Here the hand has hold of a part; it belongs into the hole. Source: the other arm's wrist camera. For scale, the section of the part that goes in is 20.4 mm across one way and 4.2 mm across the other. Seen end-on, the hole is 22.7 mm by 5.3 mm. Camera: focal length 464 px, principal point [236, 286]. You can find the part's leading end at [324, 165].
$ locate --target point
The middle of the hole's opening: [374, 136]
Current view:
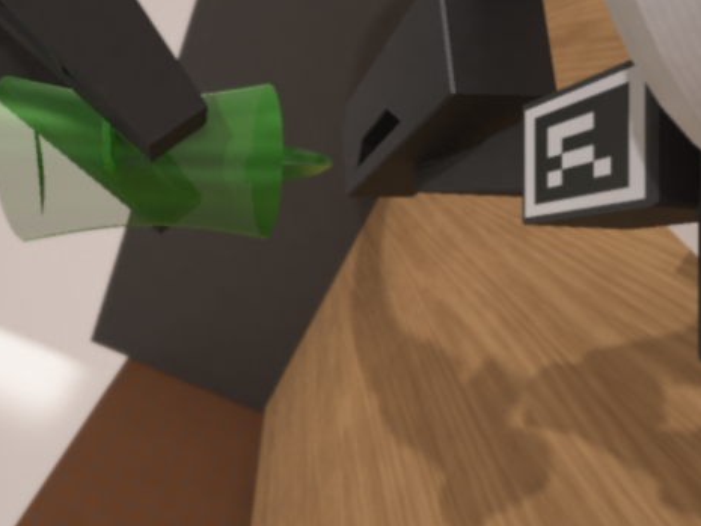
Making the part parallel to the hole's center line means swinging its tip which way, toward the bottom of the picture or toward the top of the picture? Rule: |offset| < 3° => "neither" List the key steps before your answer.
Tip at [324, 165]
50 mm back along its center line: [82, 163]
If it were straight, that would be at [82, 163]
The difference has a component of 0.3 px toward the top of the picture
At about 5.2 px/mm, that's 0.3 / 5.2 = 0.1 mm
Its back end leans asin(0.1 / 50) = 0° that way
Answer: neither
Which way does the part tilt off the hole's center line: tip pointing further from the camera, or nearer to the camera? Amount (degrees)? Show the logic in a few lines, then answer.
If it were straight, the part would be seen about 73° from end-on
It's seen about 72° from end-on
Its back end leans 73 - 72 = 1° nearer to the camera, so its tip points further from the camera
Answer: further, 1°
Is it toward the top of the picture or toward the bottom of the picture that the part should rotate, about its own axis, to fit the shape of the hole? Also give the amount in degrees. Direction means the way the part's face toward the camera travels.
up, 12°
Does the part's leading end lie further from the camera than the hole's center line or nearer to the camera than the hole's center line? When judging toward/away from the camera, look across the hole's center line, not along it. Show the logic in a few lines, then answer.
Tip at [324, 165], hole at [374, 136]
Gap along the axis ≈ 11.7 mm
Pushed straight in, it lands at [377, 165]
Its miss has a component of 6.0 px nearer to the camera
Scale that way ≈ 1.87 px/mm
Offset = 6.0 / 1.87 = 3.2 mm
Answer: nearer
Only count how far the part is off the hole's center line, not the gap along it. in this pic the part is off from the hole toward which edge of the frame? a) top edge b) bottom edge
b
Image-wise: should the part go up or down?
Up
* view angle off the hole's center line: 67°
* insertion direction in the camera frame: [0.99, -0.02, 0.12]
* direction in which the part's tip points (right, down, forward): [0.99, -0.03, 0.14]
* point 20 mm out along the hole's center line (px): [284, 135]
